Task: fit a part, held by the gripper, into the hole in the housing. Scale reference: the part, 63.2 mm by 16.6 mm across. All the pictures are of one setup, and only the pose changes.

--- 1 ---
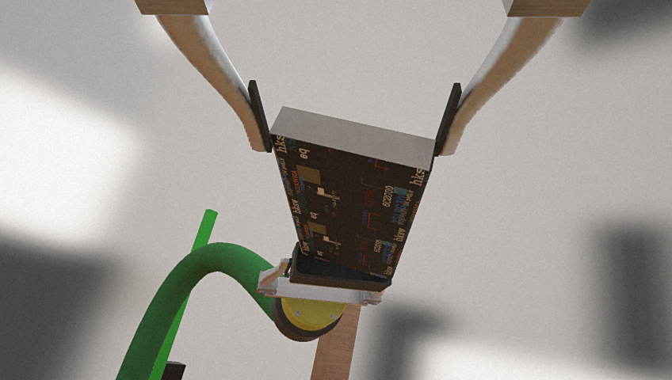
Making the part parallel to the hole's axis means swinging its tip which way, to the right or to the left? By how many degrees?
left, 15 degrees

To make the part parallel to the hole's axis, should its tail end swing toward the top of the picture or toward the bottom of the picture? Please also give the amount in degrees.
down, 3 degrees

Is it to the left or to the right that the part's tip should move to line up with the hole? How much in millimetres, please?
left, 0.1 mm

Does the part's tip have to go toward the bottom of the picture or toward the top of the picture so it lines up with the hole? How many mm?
down, 1.3 mm
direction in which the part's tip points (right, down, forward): [0.02, 0.52, 0.86]

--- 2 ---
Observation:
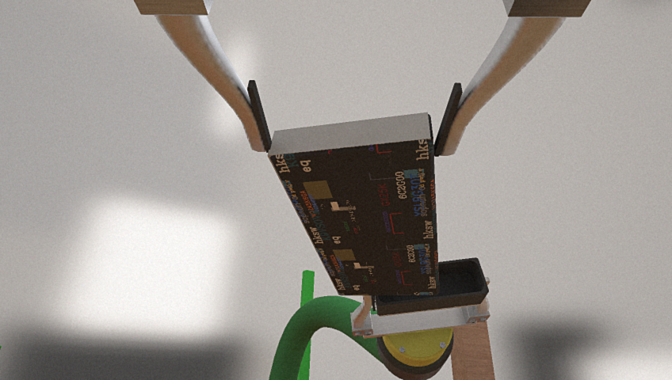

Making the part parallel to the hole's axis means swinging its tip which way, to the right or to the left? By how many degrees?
left, 8 degrees

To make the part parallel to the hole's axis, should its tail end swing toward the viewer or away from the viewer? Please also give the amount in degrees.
toward, 4 degrees

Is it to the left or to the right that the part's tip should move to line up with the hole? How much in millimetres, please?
right, 25.2 mm

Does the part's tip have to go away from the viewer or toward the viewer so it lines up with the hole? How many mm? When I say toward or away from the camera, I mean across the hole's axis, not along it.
away, 8.9 mm
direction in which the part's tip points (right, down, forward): [0.23, 0.64, 0.73]

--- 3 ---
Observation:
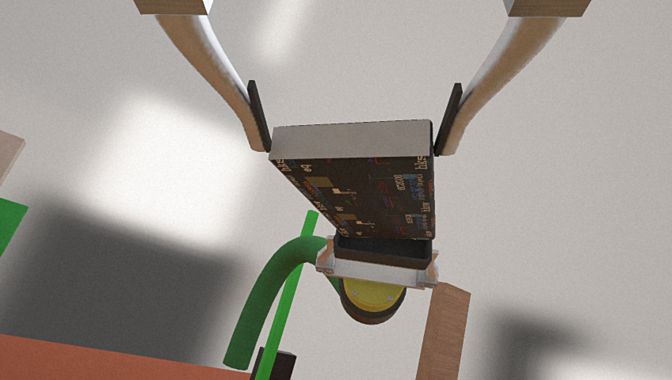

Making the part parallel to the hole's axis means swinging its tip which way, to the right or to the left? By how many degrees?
left, 10 degrees

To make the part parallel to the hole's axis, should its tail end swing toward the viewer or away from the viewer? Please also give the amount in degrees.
away, 10 degrees

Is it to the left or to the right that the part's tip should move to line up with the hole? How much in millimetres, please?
left, 1.2 mm

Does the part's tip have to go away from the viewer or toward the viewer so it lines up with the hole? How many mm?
toward, 3.3 mm
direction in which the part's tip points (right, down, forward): [0.25, 0.36, 0.90]

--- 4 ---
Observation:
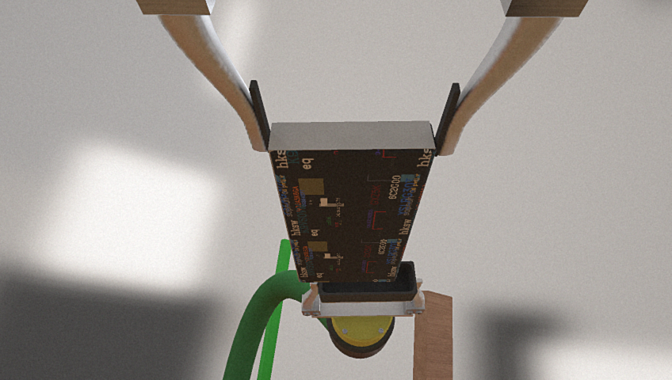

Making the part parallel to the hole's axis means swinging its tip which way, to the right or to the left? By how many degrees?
0 degrees

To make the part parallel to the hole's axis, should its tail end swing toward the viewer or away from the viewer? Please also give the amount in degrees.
toward, 5 degrees

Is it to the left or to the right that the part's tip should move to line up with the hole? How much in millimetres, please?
right, 14.4 mm

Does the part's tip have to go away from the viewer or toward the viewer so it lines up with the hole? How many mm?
away, 5.5 mm
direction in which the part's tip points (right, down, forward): [0.01, 0.59, 0.81]

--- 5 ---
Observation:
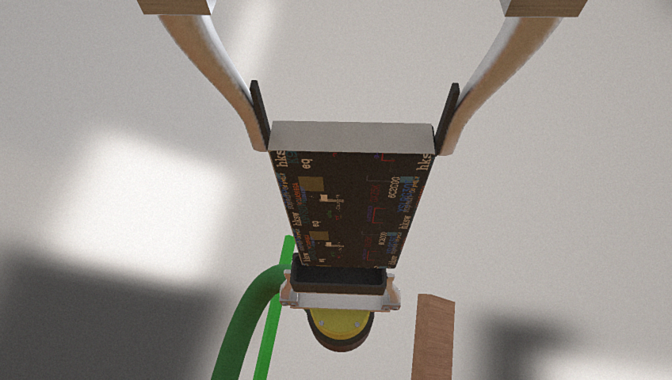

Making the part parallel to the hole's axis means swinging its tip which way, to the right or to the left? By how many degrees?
0 degrees

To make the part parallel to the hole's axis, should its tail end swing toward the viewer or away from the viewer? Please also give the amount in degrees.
0 degrees

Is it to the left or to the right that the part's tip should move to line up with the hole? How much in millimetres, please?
left, 7.7 mm

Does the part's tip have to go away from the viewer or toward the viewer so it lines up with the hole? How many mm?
toward, 0.2 mm
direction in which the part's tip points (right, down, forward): [0.02, 0.52, 0.86]

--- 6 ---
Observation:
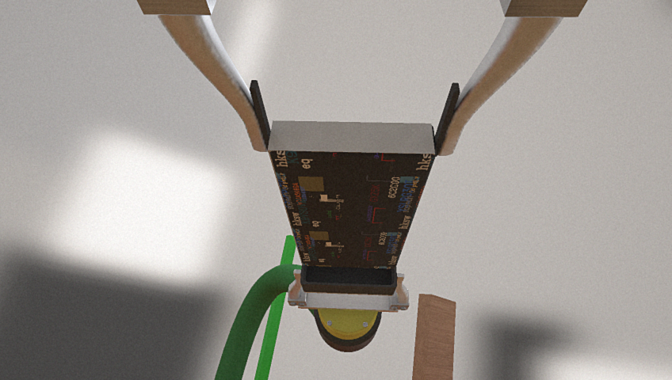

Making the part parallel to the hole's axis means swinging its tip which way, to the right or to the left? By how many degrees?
0 degrees

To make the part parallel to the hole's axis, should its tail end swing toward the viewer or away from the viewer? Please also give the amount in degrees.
0 degrees

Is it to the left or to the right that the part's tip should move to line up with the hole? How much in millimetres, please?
0.0 mm

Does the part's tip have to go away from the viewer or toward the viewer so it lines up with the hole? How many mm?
0.0 mm
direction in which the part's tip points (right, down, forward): [0.02, 0.52, 0.86]

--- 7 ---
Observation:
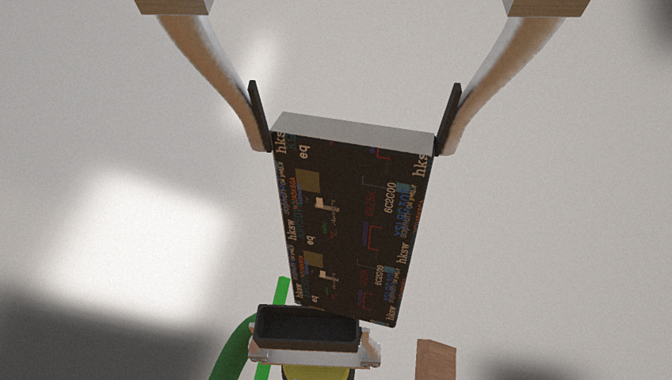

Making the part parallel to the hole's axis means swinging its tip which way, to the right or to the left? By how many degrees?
right, 2 degrees

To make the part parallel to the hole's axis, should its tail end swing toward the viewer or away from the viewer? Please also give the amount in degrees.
toward, 10 degrees

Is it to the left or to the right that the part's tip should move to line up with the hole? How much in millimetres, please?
left, 26.9 mm
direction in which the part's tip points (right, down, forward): [0.00, 0.74, 0.68]
